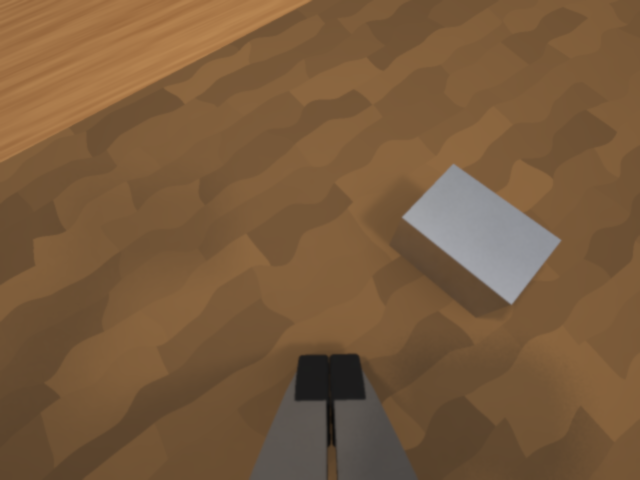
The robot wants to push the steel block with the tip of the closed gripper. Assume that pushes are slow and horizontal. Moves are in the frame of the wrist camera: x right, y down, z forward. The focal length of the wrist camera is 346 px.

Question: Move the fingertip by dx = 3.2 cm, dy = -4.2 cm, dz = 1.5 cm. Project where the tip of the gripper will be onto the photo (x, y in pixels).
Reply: (419, 237)

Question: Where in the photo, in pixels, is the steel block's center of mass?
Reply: (464, 243)

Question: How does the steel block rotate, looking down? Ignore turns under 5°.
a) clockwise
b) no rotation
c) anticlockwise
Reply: a

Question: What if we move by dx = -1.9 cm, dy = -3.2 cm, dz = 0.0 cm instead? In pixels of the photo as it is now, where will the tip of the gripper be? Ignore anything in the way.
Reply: (266, 267)

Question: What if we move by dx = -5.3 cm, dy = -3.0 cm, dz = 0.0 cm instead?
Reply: (153, 274)
